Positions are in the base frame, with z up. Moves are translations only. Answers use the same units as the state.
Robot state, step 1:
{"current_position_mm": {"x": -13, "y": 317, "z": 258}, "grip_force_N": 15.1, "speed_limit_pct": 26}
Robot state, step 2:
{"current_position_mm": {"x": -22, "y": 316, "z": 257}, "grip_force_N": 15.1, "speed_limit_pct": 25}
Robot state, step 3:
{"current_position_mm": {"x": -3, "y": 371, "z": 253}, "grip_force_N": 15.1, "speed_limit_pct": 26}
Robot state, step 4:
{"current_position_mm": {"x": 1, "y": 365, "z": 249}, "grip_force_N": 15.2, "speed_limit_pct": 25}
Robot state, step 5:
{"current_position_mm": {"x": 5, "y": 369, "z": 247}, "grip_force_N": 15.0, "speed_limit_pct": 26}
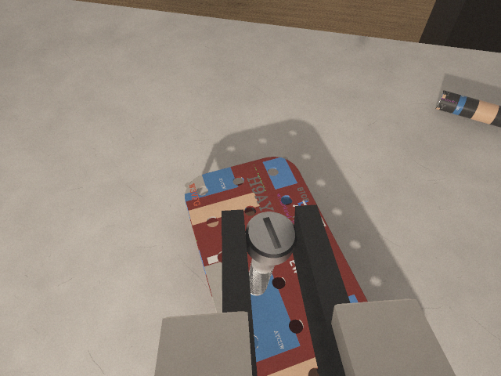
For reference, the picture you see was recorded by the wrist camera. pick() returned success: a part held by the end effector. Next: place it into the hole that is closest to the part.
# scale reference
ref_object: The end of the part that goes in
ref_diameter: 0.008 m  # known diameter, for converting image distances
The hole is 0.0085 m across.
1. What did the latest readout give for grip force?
15.0 N
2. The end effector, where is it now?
{"x": 5, "y": 369, "z": 247}
